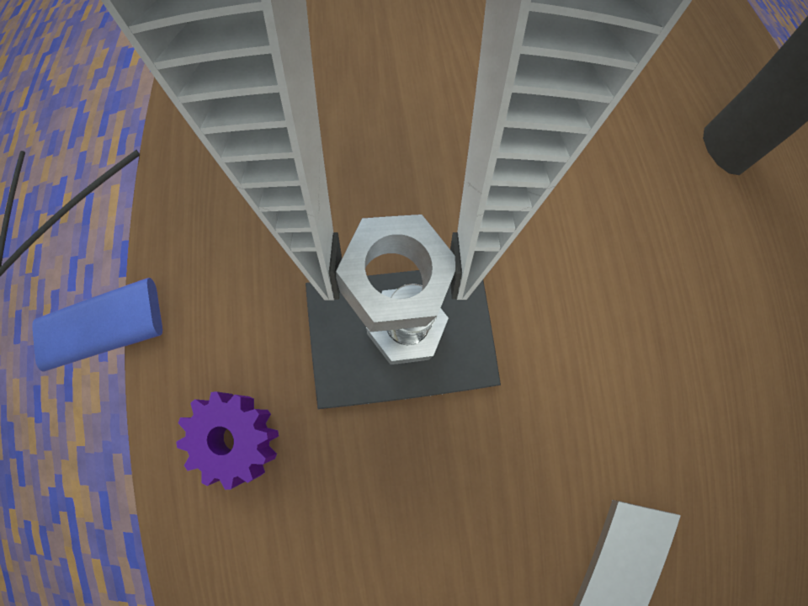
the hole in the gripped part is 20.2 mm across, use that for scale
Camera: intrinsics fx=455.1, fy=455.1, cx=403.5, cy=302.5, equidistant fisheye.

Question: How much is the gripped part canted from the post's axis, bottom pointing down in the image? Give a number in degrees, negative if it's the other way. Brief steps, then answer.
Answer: Bottom at [392, 281]
10 mm back along its center line: [396, 272]
If it were straight, that would be at [393, 272]
The difference has a component of 0.1 px up in the image
At about 3.08 px/mm, that's 0.1 / 3.08 = 0.0 mm
Its upper end leans asin(0.0 / 10) = 0° that way
Answer: 0
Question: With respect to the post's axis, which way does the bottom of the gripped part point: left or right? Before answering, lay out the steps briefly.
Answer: Bottom at [392, 281]
10 mm back along its center line: [396, 272]
If it were straight, that would be at [393, 272]
The difference has a component of 2.5 px right
At about 3.23 px/mm, that's 2.5 / 3.23 = 0.8 mm
Its upper end leans asin(0.8 / 10) = 5° that way, so its bottom points left
Answer: left
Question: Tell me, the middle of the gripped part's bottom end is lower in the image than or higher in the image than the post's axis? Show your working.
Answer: Bottom at [392, 281], post at [413, 307]
Gap along the axis ≈ 24.0 mm
Pushed straight on, it lands at [390, 299]
Its miss has a component of 8.2 px up in the image
Scale that way ≈ 2.55 px/mm
Offset = 8.2 / 2.55 = 3.2 mm
Answer: higher
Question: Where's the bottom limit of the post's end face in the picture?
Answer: [413, 331]
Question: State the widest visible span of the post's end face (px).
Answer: 47 px
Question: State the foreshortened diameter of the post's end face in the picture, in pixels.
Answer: 46 px
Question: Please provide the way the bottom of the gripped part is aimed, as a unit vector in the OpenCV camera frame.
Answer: [-0.14, 0.23, 0.96]
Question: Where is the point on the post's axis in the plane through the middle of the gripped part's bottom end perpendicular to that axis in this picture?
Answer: [418, 291]
